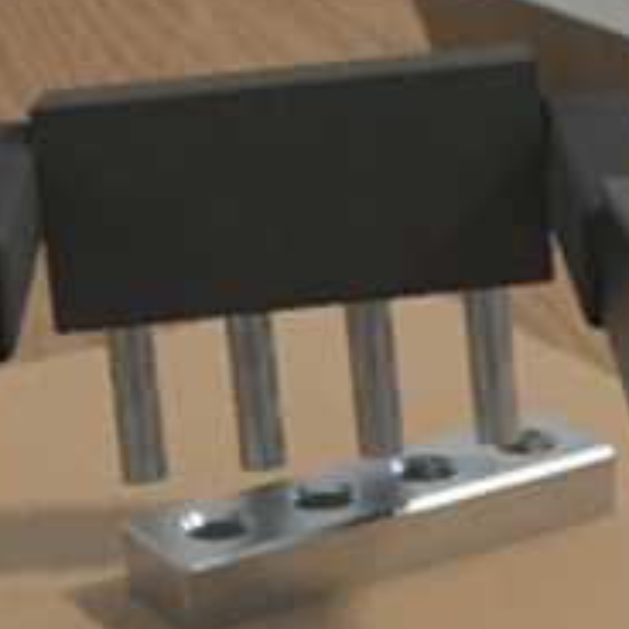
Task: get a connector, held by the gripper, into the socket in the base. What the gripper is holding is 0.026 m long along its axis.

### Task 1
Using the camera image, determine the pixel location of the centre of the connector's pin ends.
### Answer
(323, 459)
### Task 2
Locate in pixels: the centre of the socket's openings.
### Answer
(375, 482)
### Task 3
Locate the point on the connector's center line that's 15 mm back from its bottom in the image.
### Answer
(300, 242)
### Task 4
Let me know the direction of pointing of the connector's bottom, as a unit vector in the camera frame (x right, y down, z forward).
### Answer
[0.09, 0.98, 0.15]
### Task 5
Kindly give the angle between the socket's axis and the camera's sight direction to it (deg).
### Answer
68
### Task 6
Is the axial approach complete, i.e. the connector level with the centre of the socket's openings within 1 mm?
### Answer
Yes
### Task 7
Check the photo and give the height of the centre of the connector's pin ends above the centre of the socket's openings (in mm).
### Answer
1.0
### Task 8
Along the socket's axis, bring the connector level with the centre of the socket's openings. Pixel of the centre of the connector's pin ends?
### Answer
(323, 473)
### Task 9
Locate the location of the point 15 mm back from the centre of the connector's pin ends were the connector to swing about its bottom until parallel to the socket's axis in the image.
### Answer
(312, 248)
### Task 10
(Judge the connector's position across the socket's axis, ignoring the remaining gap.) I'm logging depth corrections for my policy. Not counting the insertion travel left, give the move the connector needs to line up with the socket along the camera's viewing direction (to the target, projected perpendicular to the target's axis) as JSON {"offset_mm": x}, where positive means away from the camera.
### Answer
{"offset_mm": -2.2}
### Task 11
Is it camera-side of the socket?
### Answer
No.
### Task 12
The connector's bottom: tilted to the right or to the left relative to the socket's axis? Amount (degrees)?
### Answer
3° right
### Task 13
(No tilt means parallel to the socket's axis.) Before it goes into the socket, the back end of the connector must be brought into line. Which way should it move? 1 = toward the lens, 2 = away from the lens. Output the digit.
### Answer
1
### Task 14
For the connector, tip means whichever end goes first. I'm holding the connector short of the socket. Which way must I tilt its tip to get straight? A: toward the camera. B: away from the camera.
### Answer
B
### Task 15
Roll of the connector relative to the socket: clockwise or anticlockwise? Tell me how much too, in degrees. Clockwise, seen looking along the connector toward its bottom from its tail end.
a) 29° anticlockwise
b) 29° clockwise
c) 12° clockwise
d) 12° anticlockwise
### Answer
b
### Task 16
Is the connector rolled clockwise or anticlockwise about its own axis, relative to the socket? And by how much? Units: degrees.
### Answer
29° clockwise
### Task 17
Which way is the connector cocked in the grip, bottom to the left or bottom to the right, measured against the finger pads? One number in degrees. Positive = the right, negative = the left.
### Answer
+3
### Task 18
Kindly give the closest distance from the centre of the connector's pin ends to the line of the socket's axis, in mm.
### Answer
4.1
